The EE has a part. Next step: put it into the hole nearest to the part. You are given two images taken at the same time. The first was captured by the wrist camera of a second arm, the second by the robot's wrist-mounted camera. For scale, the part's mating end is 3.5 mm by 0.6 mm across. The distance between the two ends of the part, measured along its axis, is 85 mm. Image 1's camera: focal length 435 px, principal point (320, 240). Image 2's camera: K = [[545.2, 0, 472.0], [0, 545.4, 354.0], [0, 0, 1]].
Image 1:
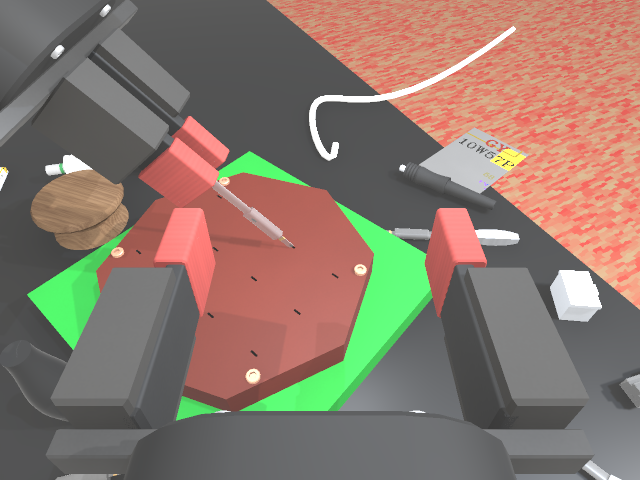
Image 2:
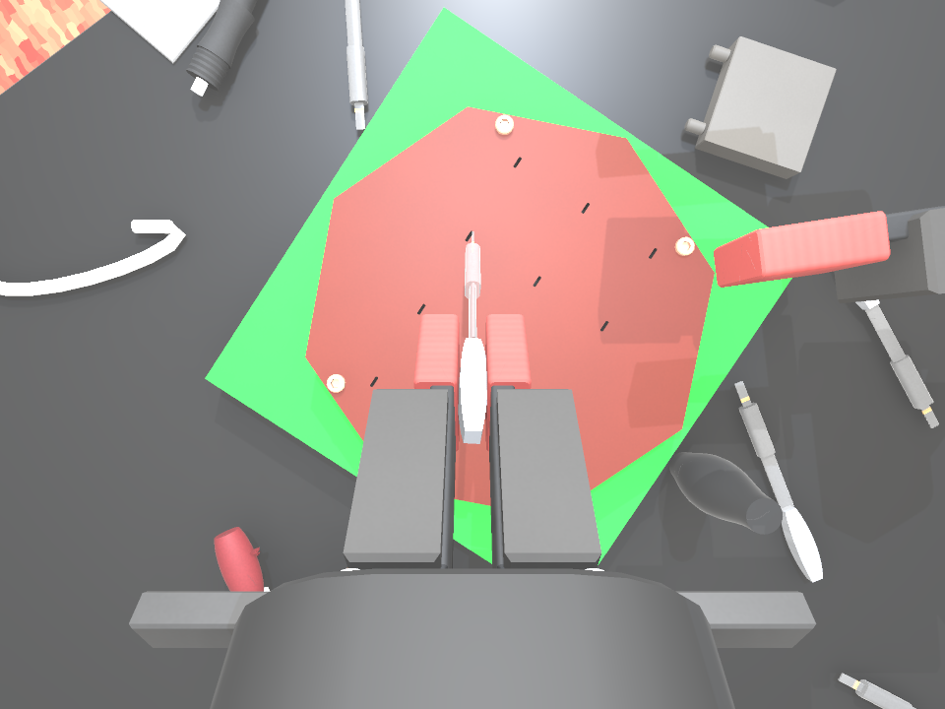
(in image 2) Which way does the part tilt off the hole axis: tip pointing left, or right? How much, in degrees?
0°
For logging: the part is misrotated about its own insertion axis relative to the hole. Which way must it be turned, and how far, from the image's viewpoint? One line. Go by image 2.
clockwise 28 degrees
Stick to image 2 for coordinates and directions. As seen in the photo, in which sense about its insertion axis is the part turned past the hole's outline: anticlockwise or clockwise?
anticlockwise
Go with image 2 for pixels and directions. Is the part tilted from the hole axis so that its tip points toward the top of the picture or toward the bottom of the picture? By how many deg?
41° up
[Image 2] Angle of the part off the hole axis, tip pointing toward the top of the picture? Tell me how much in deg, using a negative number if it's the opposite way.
41
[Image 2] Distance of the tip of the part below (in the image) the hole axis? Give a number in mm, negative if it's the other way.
0.0
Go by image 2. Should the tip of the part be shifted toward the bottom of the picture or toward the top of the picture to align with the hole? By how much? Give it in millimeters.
0.0 mm
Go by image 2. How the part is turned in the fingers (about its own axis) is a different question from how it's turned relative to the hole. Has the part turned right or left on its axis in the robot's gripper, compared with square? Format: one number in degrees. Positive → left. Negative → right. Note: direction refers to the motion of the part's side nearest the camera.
-5
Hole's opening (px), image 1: (292, 246)
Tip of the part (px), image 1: (291, 246)
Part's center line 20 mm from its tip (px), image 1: (263, 224)
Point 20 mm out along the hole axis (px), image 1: (289, 220)
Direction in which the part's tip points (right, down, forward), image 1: [0.66, 0.56, 0.50]
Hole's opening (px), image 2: (469, 236)
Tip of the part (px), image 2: (472, 235)
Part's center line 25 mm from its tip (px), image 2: (472, 279)
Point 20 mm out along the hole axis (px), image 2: (469, 224)
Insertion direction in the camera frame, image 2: [-0.01, -0.04, 1.00]
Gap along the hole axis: 1.2 mm
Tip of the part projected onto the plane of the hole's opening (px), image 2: (472, 236)
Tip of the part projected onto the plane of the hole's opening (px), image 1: (291, 248)
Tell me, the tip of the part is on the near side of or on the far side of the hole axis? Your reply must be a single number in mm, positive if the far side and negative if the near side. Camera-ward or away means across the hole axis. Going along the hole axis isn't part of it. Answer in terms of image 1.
-1.1
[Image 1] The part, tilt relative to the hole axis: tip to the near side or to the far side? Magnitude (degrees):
13° to the near side
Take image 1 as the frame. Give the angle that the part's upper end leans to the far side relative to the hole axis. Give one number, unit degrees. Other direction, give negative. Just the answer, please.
13
